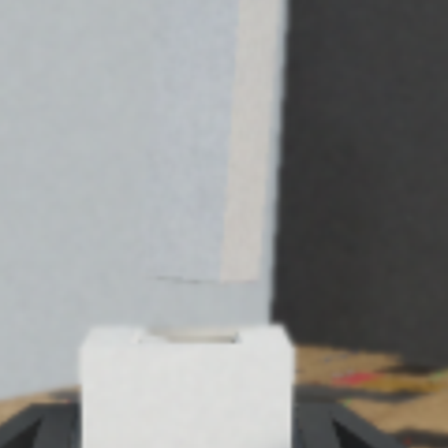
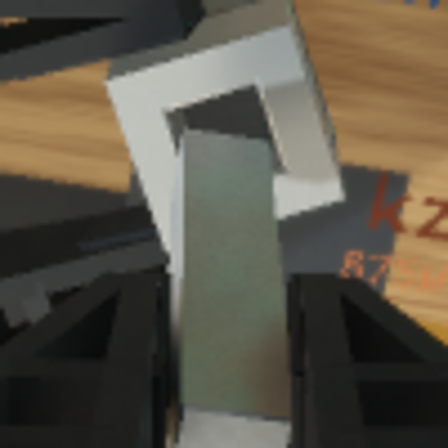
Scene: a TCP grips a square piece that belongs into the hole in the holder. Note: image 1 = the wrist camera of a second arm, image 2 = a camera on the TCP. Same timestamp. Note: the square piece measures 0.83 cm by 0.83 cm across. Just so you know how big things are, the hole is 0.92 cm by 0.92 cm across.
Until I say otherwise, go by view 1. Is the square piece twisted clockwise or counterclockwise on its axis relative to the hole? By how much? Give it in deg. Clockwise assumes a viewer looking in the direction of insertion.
clockwise, 27°

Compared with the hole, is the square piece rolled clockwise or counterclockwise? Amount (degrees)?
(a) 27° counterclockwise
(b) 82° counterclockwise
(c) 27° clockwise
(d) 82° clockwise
c

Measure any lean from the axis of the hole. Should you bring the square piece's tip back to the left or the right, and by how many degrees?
The right, 4°

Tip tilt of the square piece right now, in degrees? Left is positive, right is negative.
+4°

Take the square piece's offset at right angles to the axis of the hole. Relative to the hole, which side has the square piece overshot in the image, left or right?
Right

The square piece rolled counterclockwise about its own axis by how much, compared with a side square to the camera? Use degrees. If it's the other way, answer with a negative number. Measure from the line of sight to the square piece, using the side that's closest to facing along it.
-27
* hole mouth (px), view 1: [186, 336]
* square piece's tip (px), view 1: [199, 280]
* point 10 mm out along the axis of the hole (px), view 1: [186, 231]
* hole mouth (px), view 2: [226, 140]
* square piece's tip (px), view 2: [219, 172]
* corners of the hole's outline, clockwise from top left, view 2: [167, 112], [256, 85], [284, 169], [196, 195]
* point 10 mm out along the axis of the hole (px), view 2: [225, 173]
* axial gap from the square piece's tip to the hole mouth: 5.5 mm
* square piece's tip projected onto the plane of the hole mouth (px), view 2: [220, 155]
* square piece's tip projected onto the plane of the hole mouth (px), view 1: [199, 337]

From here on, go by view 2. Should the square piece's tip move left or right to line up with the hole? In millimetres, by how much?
right, 0.6 mm
